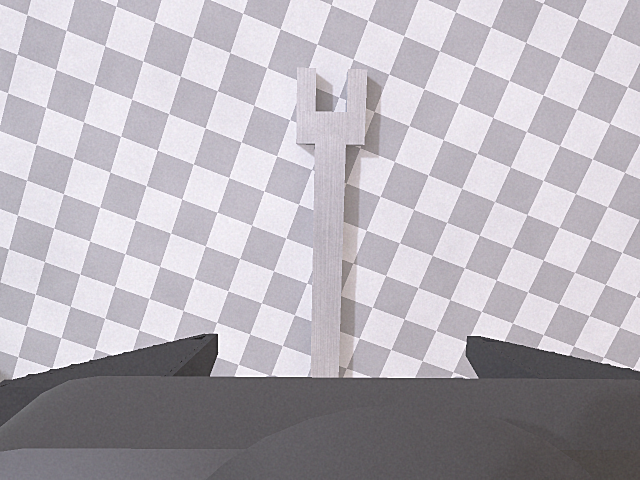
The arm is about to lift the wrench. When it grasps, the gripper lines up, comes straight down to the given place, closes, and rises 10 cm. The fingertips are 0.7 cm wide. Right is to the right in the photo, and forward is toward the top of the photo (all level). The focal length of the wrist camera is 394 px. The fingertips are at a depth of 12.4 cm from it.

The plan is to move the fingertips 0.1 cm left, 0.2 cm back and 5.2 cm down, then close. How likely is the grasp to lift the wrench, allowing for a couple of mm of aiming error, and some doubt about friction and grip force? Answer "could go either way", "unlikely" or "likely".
unlikely

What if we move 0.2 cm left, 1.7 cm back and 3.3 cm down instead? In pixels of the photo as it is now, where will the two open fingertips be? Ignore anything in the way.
(233, 350) and (426, 351)

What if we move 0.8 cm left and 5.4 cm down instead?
(228, 292) and (402, 294)

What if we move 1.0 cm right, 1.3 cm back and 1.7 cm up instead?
(241, 415) and (520, 416)

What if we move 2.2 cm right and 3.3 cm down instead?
(293, 307) and (489, 309)

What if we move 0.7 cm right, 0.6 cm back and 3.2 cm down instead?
(254, 323) and (450, 324)

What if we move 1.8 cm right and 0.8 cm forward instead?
(276, 320) and (525, 322)

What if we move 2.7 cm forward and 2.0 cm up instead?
(194, 276) and (502, 280)
